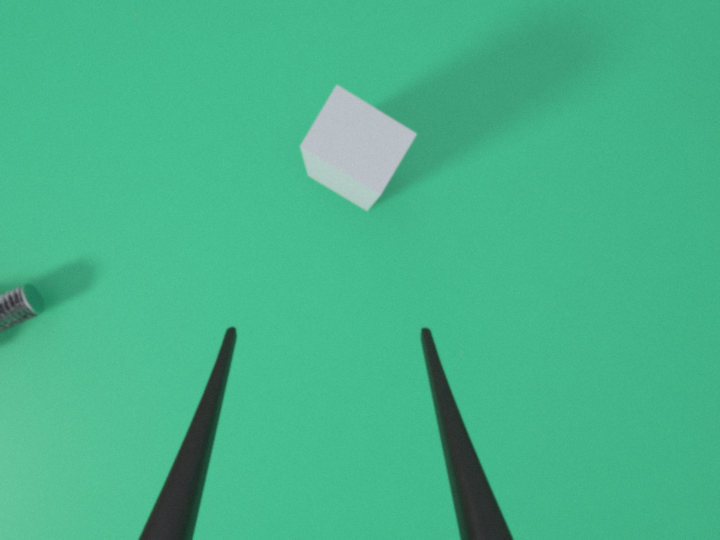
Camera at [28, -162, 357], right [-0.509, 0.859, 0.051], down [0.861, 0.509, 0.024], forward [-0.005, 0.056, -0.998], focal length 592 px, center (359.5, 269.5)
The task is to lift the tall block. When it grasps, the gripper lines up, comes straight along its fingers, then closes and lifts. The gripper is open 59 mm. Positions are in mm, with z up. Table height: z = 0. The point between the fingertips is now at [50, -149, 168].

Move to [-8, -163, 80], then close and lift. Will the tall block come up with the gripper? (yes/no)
no

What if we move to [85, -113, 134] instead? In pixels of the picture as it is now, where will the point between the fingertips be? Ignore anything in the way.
[362, 449]

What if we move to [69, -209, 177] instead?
[124, 290]
